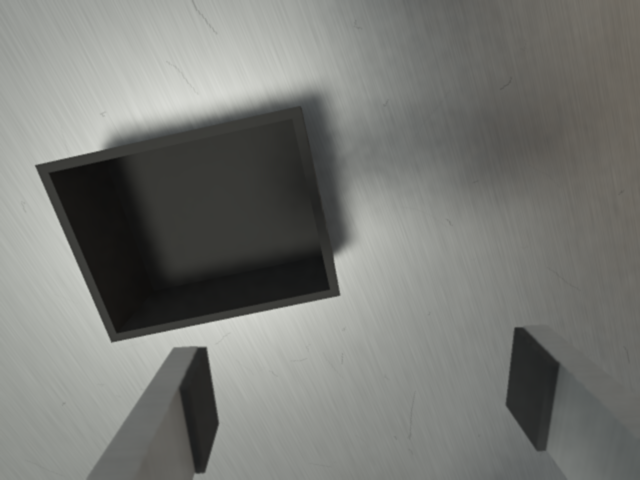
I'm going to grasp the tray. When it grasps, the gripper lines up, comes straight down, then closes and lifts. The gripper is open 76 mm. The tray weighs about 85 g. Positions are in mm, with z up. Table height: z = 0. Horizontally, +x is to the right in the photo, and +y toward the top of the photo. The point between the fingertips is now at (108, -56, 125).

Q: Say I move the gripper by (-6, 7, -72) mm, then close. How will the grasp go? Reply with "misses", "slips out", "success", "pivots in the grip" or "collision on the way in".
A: misses
